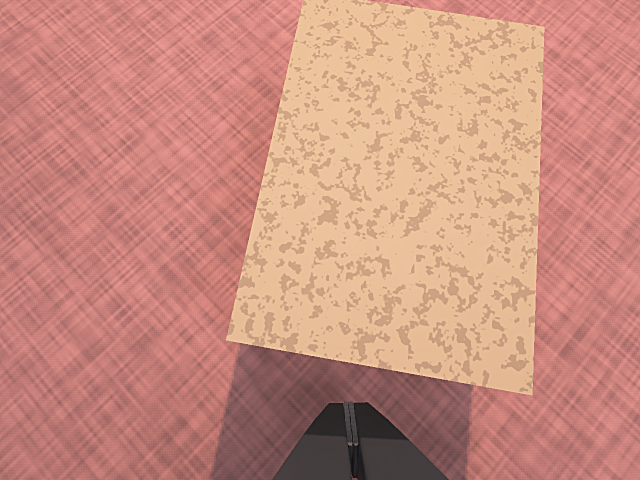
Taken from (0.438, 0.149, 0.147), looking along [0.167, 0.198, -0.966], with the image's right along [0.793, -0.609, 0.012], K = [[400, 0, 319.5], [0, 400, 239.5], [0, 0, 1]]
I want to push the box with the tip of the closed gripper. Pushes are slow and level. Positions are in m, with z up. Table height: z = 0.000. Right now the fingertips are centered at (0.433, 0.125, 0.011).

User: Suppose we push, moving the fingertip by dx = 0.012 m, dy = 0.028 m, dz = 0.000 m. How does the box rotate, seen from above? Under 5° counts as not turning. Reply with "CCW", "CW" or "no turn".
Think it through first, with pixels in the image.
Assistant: The push goes from (347, 417) to (323, 321).
In the image, it goes mostly up.
The center of mass is at (389, 193). Projected to the push's height, it's at (384, 204).
The push's line passes left of the center of mass.
Pushing up, left of the center of mass, turns it clockwise.
Answer: CW

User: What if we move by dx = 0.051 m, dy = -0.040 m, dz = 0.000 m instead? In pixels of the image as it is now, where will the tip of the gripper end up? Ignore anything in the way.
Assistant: (551, 418)

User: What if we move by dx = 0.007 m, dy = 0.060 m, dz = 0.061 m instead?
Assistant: (213, 191)

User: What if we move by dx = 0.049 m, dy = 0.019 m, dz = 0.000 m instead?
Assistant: (424, 275)

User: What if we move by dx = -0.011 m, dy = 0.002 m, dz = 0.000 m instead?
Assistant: (316, 433)
